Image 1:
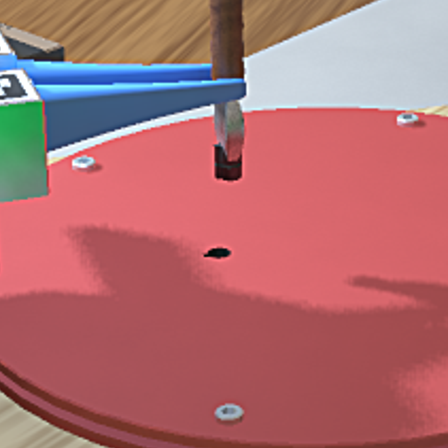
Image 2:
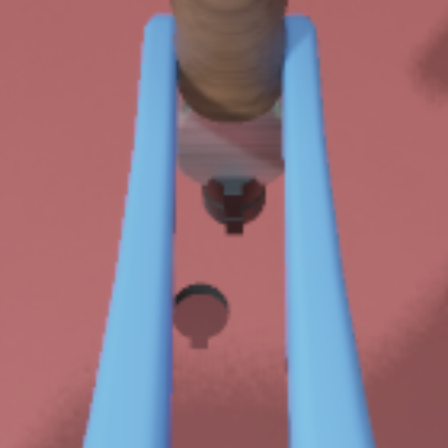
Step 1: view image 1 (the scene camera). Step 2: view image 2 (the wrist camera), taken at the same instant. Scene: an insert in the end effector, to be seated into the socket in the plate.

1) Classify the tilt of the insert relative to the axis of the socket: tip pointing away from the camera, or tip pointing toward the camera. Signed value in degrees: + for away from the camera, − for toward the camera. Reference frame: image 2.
0

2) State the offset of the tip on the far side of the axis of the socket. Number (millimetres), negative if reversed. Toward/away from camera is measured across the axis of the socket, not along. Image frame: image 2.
2.0

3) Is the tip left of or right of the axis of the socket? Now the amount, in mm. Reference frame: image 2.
right, 3.0 mm

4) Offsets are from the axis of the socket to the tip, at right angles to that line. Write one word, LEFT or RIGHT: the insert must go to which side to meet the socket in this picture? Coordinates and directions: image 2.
LEFT

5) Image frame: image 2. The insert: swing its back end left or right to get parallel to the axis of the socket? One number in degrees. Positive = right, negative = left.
1
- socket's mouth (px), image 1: (219, 253)
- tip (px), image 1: (230, 176)
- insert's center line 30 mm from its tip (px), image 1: (227, 47)
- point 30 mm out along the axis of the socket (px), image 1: (216, 128)
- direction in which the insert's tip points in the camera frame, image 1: [-0.06, 0.92, 0.40]
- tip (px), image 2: (234, 198)
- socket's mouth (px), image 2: (200, 311)
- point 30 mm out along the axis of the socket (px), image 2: (193, 164)
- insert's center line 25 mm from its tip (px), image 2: (230, 35)
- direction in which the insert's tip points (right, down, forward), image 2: [0.00, 0.52, 0.86]
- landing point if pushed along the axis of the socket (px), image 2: (233, 289)
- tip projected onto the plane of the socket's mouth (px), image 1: (232, 257)

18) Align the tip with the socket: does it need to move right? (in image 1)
no

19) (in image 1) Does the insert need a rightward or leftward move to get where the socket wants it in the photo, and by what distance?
Leftward, 2.8 mm
